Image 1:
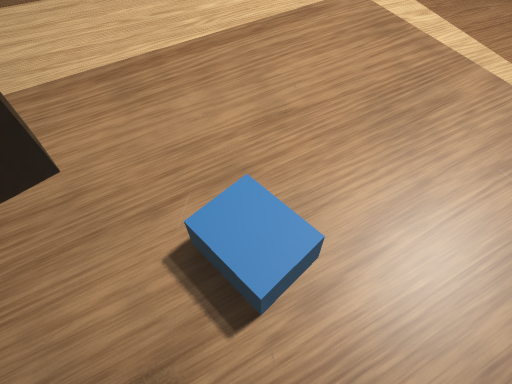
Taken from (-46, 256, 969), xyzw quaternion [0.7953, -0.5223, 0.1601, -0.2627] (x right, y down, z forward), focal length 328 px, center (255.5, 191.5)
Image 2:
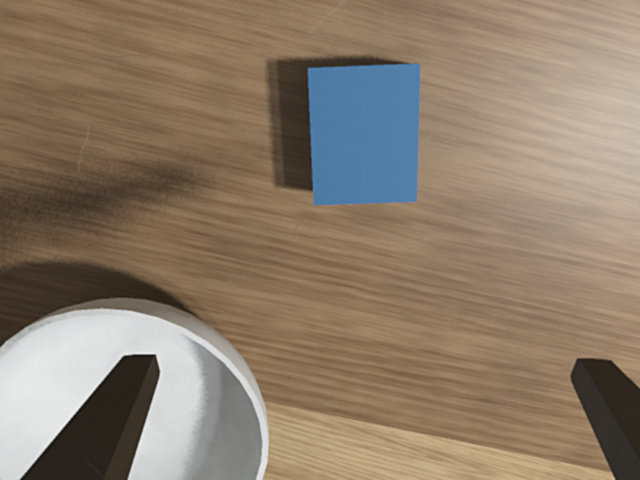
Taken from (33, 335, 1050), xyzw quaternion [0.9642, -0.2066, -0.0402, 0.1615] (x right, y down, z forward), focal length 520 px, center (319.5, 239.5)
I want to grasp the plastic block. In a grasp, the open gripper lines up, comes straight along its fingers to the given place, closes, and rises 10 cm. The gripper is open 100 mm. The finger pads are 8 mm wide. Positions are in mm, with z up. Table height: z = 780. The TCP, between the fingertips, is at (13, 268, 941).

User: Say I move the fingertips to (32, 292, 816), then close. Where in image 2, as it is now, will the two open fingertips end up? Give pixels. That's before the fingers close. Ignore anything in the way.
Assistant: (252, 151) and (475, 152)

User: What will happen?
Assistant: The fingers miss it, and close on air.

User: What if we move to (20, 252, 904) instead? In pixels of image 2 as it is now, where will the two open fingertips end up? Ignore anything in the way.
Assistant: (238, 329) and (555, 332)

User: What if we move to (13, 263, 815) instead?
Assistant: (244, 224) and (456, 226)
